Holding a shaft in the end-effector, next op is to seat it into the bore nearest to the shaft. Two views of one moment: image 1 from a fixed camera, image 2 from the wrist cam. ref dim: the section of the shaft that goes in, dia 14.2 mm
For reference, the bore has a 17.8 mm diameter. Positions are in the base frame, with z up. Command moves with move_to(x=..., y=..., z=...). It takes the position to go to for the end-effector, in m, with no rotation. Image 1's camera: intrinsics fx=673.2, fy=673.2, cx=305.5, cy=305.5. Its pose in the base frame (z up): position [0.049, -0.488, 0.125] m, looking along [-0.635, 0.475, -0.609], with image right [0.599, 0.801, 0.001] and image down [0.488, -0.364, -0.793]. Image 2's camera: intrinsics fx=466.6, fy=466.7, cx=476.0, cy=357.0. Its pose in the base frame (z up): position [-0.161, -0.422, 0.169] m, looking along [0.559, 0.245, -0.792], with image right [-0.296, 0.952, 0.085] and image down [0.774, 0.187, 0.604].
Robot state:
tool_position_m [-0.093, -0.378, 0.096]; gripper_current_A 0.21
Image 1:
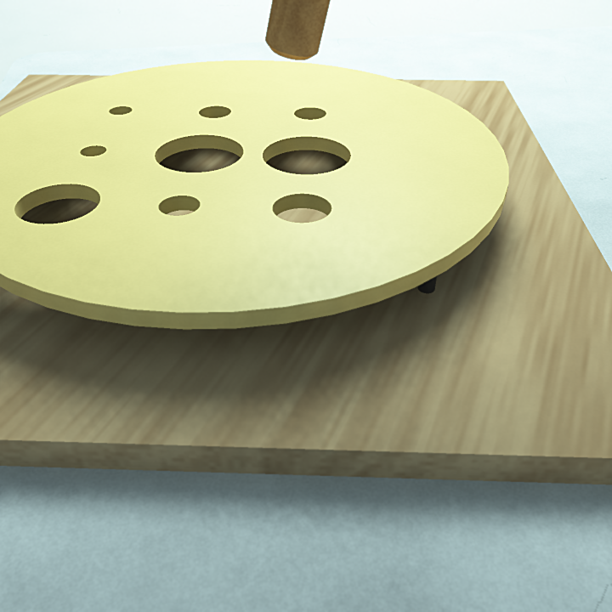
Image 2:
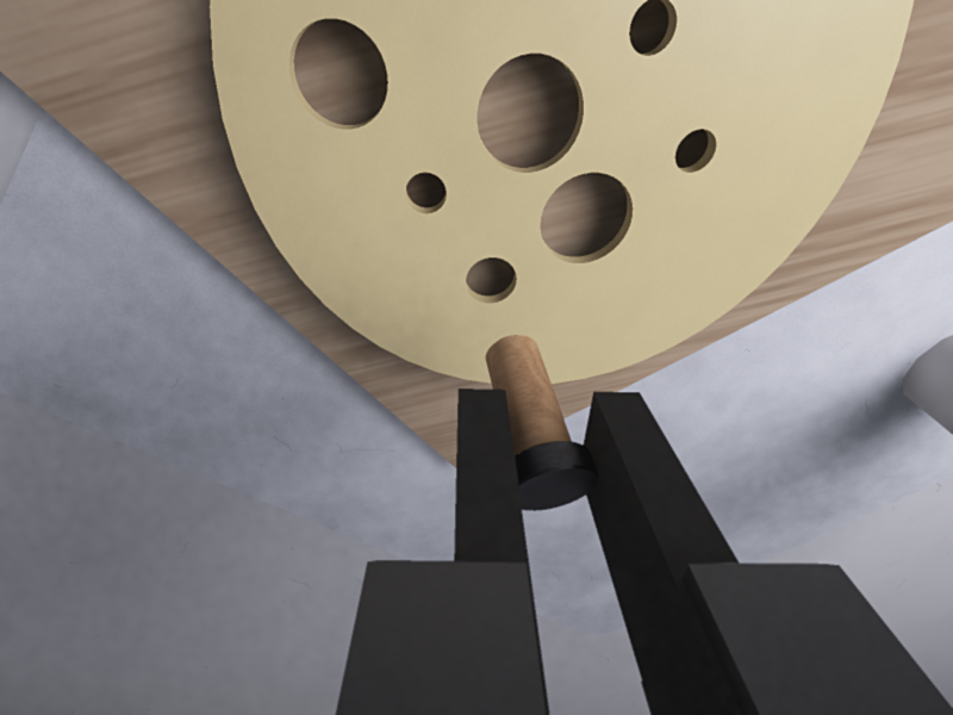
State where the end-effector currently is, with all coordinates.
[-0.093, -0.378, 0.096]
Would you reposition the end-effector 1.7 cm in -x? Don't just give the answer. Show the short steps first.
Now at [-0.093, -0.378, 0.096]
Move by [-0.017, 0.000, 0.000]
x: -0.093 - 0.017 = -0.110
y: -0.378 + 0.000 = -0.378
z: 0.096 + 0.000 = 0.096
Answer: move_to(x=-0.110, y=-0.378, z=0.096)
